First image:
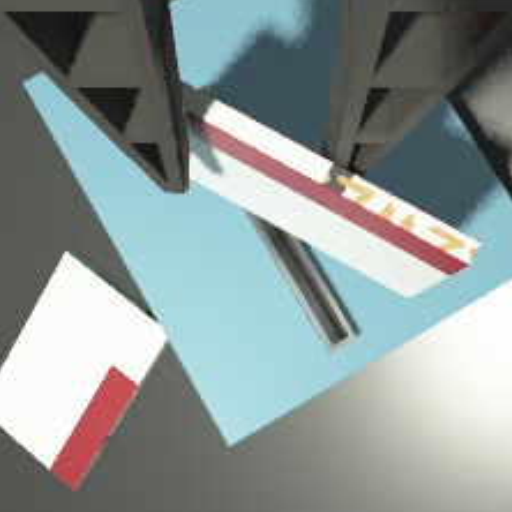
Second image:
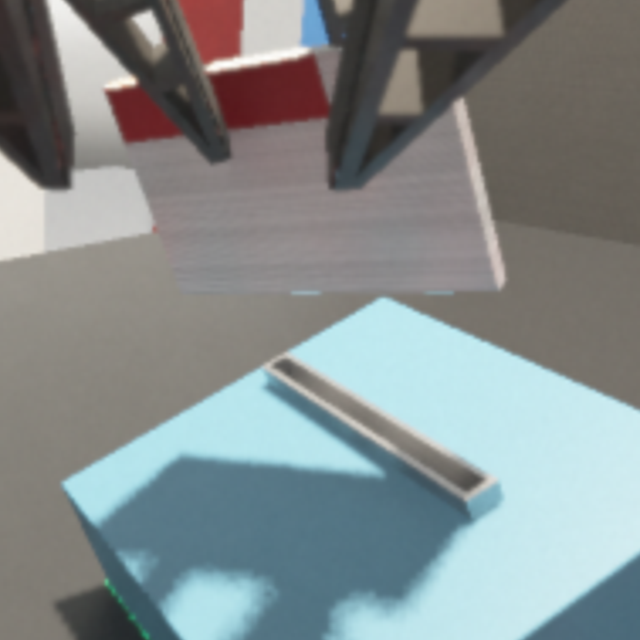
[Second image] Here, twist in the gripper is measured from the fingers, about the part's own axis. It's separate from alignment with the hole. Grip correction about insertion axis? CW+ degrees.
-29°

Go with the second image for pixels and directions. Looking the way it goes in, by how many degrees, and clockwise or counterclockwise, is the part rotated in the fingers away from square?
It's rotated 29° clockwise away from square.

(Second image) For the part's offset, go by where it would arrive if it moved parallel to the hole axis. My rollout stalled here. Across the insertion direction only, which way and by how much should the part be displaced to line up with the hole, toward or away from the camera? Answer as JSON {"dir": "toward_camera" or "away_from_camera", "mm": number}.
{"dir": "toward_camera", "mm": 3.9}

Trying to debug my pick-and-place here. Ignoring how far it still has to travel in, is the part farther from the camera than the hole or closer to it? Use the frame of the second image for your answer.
Farther

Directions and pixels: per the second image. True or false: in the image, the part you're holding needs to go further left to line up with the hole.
True

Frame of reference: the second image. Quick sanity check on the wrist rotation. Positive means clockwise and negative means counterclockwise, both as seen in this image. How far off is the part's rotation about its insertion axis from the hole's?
-31°

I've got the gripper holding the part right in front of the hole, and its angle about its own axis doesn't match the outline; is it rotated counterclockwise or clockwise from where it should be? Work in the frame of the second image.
It's rotated 31° counterclockwise from where it should be.

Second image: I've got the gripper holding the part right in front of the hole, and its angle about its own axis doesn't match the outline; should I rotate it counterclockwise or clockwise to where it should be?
Rotate it 31° clockwise.
